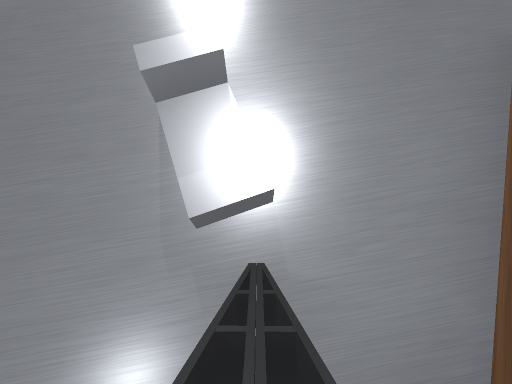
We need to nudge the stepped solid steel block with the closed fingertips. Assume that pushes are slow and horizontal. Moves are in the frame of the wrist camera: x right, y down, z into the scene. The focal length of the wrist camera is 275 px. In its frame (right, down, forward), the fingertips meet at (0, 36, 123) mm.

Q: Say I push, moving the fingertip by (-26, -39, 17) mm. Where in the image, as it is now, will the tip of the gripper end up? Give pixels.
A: (204, 185)

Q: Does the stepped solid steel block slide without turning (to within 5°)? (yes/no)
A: no

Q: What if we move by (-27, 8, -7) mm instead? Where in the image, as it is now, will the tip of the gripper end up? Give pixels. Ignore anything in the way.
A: (192, 295)

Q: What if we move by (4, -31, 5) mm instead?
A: (266, 201)
